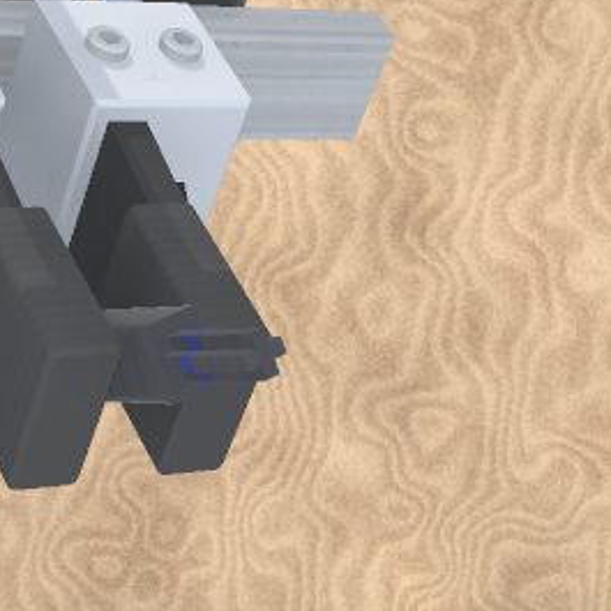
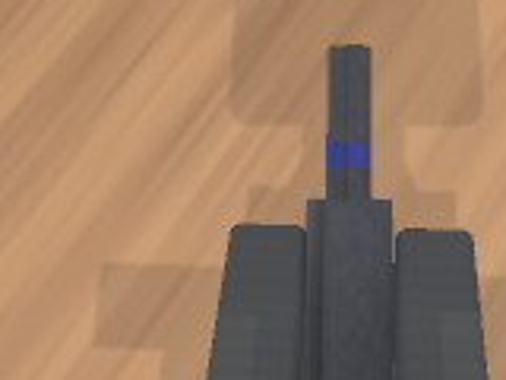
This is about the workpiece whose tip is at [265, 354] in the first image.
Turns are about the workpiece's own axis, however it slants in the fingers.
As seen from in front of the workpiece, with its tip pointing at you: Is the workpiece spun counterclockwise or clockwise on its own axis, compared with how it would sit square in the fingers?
Counterclockwise
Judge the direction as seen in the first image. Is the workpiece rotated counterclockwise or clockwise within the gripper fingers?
Counterclockwise
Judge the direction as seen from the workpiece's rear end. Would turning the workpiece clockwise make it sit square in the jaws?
No
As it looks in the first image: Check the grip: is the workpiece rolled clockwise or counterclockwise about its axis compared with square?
Counterclockwise
